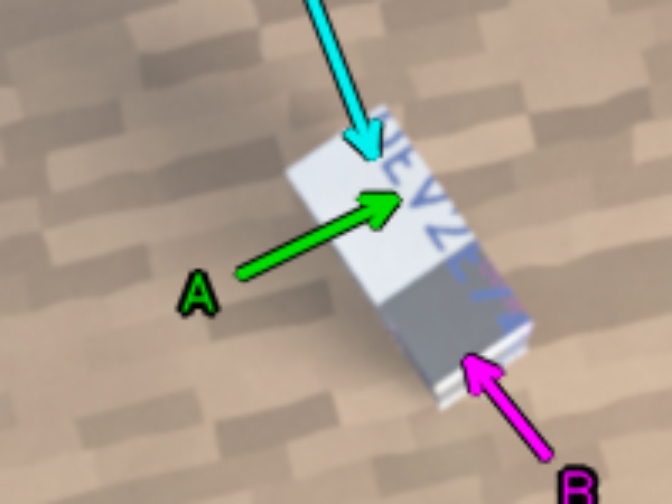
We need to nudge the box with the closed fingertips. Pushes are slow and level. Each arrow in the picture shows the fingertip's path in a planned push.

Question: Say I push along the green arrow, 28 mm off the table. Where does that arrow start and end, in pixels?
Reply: From [241, 274] to [393, 199]

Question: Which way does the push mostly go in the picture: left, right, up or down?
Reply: right

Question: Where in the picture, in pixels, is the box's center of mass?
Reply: [414, 267]

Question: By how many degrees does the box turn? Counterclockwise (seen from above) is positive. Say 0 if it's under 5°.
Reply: -43
